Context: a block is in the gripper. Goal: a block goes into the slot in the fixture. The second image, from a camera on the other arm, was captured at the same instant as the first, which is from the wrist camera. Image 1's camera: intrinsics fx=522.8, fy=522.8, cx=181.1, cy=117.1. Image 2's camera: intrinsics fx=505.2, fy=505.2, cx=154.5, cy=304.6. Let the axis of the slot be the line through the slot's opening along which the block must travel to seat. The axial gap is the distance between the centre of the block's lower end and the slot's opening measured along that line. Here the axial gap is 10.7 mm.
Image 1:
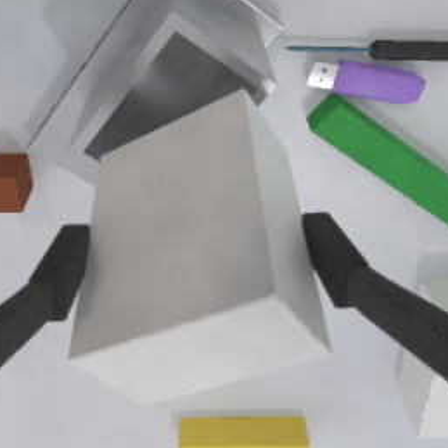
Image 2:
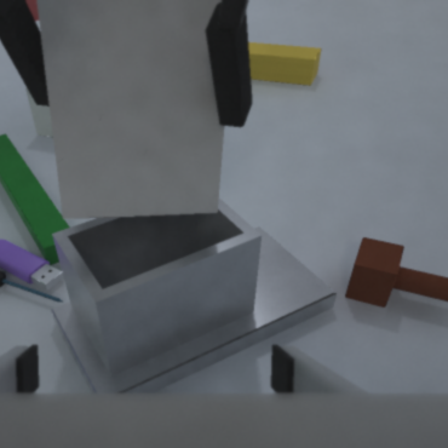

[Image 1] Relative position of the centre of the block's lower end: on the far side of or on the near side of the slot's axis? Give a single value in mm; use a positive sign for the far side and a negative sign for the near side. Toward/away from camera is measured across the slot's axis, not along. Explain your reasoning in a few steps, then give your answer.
Image 1: leading end at [193, 152], slot at [167, 121]
Image 2: leading end at [138, 198], slot at [154, 234]
Let g be the gap along the axis, d the offset away from image 1's camera, and s the offset to the right in image 1
s ≈ 9.9 mm
In image 1 it looks 10.5 mm out along the axis: 0.51 g + 0.86 d - 0.04 s = 10.5
In image 2 it looks 14.9 mm out along the axis: 0.79 g + 0.53 d + 0.31 s = 14.9
Solving: g = 10.8 mm, d = 6.3 mm
Answer: +6.3
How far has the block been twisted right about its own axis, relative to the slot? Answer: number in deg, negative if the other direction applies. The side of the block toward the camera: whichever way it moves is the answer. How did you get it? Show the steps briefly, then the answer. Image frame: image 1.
Across its leading end, its midline runs from [129, 181] to [264, 120]
Matched to the slot, that would run from [149, 195] to [245, 102]
So it's rolled about 22° right
Answer: +22
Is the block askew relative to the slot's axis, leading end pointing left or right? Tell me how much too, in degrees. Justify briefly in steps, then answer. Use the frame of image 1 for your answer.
Leading end at [193, 152]
50 mm back along its center line: [197, 274]
If it were straight, that would be at [195, 253]
The difference has a component of 3.2 px right
At about 3.56 px/mm, that's 3.2 / 3.56 = 0.9 mm
Its back end leans asin(0.9 / 50) = 1° that way, so its leading end points left
Answer: 1 degree left
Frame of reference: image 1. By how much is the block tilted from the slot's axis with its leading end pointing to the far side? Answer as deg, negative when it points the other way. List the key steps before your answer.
If it were straight, the block would be seen about 34° from end-on
It's seen about 44° from end-on
Its back end leans 44 - 34 = 10° to the far side, so its leading end points to the near side
Answer: -10
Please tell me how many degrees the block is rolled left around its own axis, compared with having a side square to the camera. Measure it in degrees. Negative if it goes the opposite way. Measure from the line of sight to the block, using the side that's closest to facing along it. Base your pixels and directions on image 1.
+30
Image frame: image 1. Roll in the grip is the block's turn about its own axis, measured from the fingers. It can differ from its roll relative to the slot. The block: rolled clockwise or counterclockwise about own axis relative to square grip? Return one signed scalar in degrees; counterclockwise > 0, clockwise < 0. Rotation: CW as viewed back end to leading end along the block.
+29
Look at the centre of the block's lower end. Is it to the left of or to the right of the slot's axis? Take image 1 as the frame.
right
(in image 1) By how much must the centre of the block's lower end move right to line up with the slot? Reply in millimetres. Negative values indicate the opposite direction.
-9.9
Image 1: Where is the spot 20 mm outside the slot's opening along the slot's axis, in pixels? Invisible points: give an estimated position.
[165, 151]
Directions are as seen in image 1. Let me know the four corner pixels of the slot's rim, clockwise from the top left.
[175, 30], [258, 87], [160, 196], [82, 152]
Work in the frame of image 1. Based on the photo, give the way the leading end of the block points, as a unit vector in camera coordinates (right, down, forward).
[0.00, -0.65, 0.76]
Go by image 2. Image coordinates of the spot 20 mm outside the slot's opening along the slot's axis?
[150, 191]
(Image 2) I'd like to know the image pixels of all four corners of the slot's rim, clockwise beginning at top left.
[67, 236], [197, 189], [244, 233], [102, 289]
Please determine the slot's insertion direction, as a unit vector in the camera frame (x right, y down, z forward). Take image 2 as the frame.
[0.07, 0.70, 0.72]
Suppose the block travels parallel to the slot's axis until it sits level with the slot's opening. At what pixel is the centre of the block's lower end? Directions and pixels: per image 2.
[140, 220]
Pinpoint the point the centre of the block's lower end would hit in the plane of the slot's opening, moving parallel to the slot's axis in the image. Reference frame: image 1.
[193, 136]
